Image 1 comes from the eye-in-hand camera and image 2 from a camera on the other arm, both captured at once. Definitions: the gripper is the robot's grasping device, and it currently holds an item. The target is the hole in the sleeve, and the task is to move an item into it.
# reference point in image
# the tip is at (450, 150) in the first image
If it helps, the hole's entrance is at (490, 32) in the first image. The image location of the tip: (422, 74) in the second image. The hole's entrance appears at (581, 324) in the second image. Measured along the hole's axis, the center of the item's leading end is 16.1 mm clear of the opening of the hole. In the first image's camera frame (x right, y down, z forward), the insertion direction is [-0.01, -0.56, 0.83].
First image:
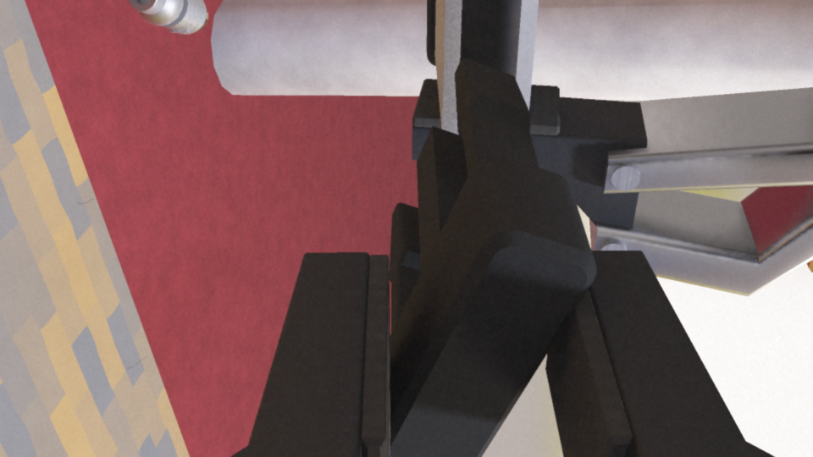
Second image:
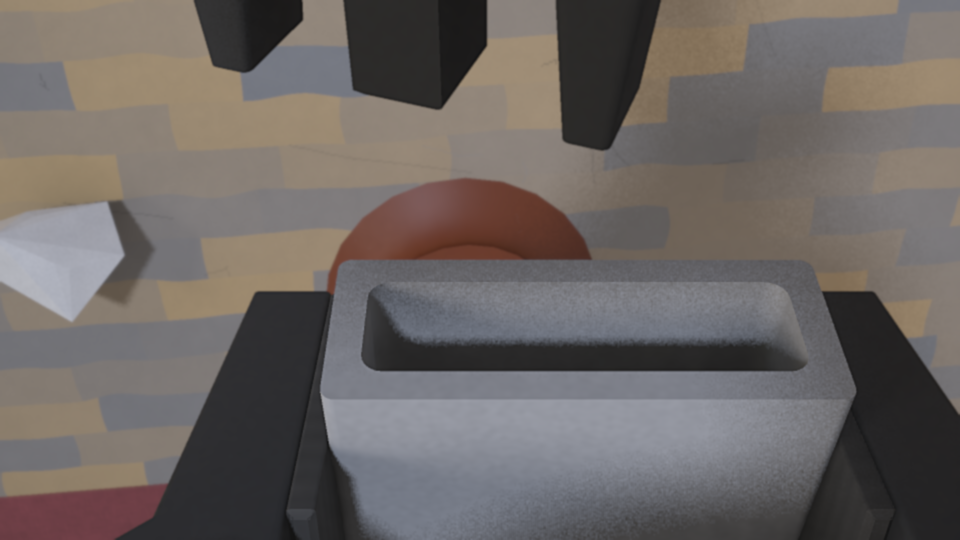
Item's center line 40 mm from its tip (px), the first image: (471, 351)
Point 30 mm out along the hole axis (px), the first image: (513, 128)
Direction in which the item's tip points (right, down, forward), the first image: [-0.01, -0.57, 0.82]
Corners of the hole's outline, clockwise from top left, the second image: (369, 282), (785, 282), (813, 371), (358, 371)
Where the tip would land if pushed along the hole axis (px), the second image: (430, 262)
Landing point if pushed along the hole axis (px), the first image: (445, 99)
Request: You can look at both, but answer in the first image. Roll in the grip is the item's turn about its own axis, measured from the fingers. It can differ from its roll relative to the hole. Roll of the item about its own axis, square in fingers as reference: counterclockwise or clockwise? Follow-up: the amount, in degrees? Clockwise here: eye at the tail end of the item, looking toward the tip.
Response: Clockwise, 21°
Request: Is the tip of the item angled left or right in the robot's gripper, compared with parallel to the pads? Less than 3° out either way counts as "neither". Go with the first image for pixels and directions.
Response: neither
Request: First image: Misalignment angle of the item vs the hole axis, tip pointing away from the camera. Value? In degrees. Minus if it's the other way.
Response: 0
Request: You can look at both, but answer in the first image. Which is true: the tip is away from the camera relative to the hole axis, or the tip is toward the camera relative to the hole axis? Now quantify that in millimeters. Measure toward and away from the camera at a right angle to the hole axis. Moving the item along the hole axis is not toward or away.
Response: Away, 9.2 mm
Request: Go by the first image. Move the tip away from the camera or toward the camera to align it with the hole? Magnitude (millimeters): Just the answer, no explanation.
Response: Toward, 9.2 mm
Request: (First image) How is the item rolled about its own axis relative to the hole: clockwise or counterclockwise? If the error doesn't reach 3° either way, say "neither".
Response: Clockwise
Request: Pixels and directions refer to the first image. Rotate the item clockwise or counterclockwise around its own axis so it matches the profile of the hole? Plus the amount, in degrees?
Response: Counterclockwise, 21°
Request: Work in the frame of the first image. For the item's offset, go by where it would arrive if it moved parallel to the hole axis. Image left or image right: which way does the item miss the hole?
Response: Image left
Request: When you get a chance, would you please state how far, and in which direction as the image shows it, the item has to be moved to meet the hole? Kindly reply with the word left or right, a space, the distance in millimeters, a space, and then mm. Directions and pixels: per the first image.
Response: right 8.2 mm
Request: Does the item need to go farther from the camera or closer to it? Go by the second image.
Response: Closer to the camera, by 6.0 mm.
